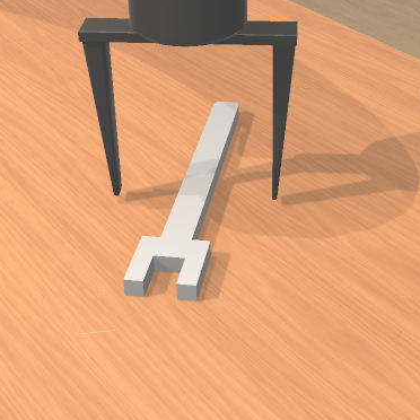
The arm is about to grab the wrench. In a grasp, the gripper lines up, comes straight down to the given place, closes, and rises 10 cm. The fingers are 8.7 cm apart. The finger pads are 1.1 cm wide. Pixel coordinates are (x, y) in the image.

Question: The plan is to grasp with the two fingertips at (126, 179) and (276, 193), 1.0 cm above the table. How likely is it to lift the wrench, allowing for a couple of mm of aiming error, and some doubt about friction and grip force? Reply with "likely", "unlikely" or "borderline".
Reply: borderline
